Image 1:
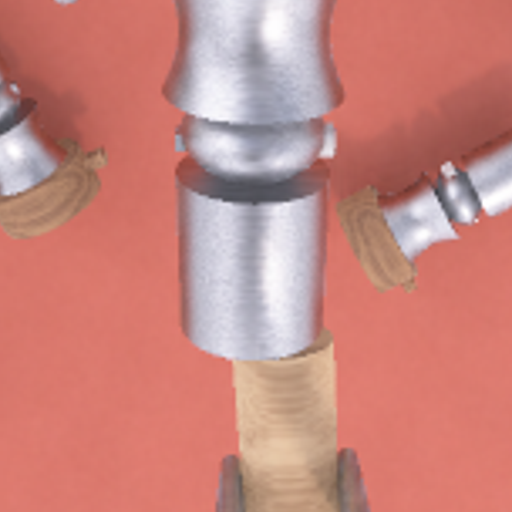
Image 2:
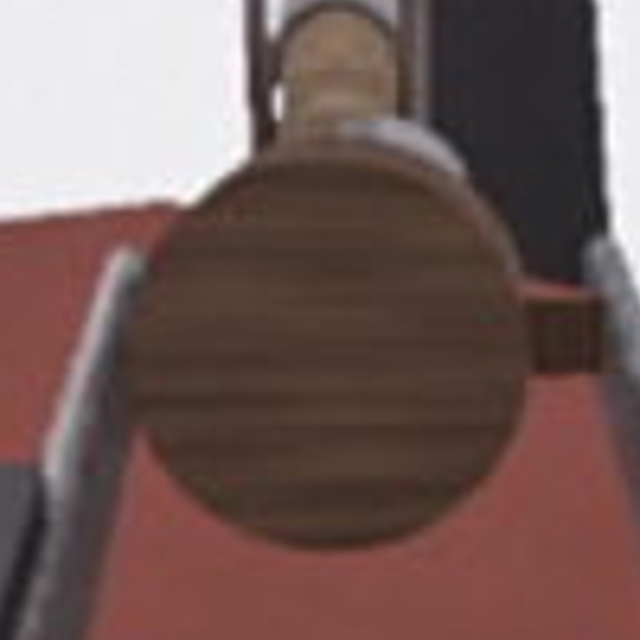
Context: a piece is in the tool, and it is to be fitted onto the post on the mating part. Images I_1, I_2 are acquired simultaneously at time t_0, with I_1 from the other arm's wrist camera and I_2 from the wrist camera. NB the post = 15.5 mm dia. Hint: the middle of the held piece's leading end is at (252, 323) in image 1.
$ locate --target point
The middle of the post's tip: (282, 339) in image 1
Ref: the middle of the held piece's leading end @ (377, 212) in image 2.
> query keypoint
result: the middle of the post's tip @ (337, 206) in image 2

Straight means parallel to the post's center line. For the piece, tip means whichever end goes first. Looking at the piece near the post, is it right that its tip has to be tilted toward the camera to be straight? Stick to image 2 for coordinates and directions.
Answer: Yes
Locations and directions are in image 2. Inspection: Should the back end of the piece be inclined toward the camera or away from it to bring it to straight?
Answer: The back end should be inclined 10° away from the camera.
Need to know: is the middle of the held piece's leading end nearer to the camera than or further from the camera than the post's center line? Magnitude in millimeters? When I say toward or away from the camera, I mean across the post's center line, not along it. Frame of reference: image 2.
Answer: 0.4 mm nearer
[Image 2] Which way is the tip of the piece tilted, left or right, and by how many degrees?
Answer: Right, 4 degrees
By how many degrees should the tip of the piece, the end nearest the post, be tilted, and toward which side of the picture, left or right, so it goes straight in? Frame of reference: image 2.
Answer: 4° to the left
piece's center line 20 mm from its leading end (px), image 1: (253, 201)
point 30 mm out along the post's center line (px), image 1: (271, 142)
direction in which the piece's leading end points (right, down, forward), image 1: [-0.05, 0.83, 0.56]
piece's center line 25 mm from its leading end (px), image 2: (361, 256)
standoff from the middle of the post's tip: 3.1 mm
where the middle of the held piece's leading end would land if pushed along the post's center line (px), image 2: (376, 202)
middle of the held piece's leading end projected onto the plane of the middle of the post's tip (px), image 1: (253, 342)
